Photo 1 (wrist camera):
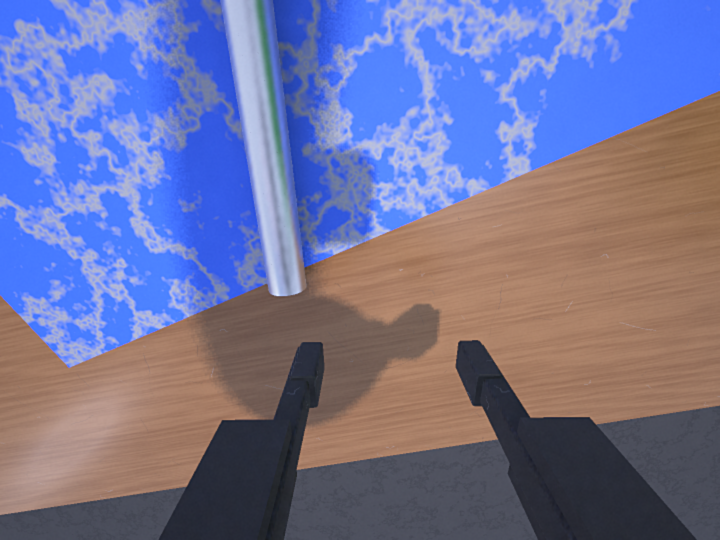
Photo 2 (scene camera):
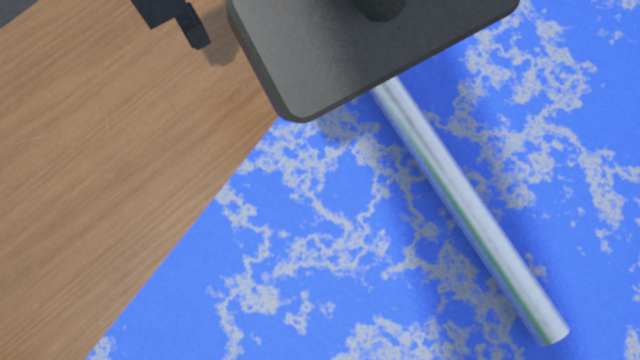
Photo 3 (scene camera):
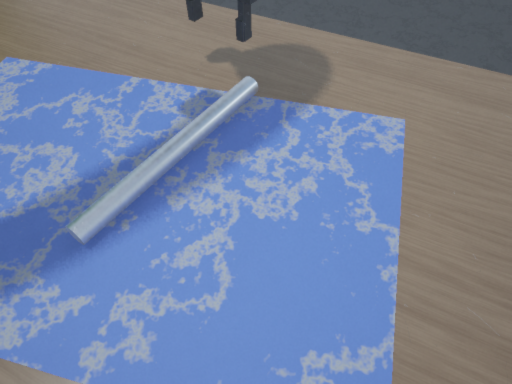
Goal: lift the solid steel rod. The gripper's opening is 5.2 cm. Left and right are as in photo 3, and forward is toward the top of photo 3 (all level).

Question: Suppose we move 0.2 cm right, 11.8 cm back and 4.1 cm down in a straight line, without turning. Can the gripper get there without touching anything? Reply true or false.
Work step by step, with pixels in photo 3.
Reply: Path of the gripper's tip: [219, 27] to [218, 146]
Height above the table: 4.6 cm to 0.5 cm
After 11.3 cm, a finger hits the solid steel rod at [199, 118].
Answer: false
